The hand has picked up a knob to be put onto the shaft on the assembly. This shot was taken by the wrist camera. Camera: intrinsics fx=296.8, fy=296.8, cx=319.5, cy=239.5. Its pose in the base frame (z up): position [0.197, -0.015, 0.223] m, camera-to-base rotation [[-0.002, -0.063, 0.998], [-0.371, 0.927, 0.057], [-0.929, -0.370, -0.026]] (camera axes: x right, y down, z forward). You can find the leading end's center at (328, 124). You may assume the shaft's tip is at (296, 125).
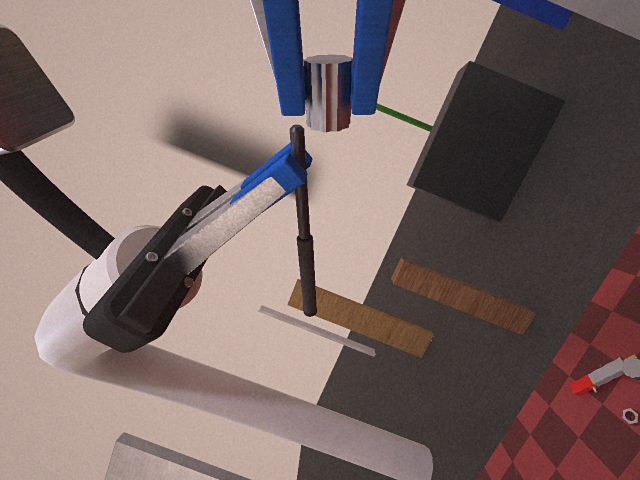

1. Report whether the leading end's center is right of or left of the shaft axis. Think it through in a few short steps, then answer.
Leading end at (328, 124), shaft at (296, 125)
Gap along the axis ≈ 0.8 mm
Pushed straight on, it lands at (328, 126)
Its miss has a component of 32.0 px right
Scale that way ≈ 2.93 px/mm
Offset = 32.0 / 2.93 = 10.9 mm
Answer: Right

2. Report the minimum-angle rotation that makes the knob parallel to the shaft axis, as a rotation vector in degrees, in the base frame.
[0, 0, 0]

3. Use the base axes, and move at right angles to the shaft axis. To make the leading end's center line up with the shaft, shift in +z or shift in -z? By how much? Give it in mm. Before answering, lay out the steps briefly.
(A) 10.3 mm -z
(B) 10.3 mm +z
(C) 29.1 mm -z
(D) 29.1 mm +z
Move right ≈ -10.9 mm, along [0.01, -0.41, -0.91]
Move away from the camera ≈ 1.6 mm, along [0.80, -0.55, 0.25]
z: -10.9 × -0.91 + 1.6 × 0.25 = 10.3 mm
Answer: B

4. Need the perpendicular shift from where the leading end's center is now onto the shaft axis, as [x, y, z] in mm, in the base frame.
[1.2, 3.6, 10.4]

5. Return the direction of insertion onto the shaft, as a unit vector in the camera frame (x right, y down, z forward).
[0.02, 0.76, 0.65]

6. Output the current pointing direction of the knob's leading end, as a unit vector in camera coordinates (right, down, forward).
[0.02, 0.76, 0.65]

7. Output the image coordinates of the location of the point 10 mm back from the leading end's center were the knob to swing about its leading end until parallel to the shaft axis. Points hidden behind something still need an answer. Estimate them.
(328, 92)
